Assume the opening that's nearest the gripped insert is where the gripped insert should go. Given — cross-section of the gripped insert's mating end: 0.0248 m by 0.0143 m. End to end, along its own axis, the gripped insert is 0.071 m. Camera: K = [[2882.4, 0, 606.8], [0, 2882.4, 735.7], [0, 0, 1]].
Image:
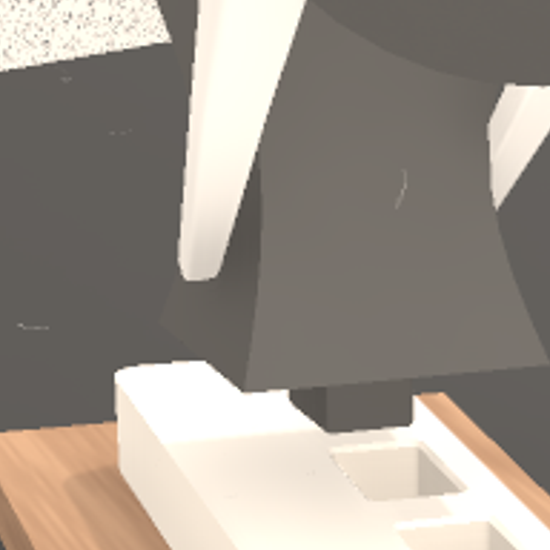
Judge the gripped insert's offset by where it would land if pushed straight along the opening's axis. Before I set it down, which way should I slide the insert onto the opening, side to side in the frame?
Right
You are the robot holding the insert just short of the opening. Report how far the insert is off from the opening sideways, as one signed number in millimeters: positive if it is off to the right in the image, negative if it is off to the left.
-7 mm
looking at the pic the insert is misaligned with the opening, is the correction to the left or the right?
to the right
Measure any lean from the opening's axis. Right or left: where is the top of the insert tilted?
left
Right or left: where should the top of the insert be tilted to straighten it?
right
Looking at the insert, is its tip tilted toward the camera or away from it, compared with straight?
toward
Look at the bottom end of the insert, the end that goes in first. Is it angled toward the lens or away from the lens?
toward
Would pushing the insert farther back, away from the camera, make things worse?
No
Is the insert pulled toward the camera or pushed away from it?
pulled
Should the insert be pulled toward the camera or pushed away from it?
pushed
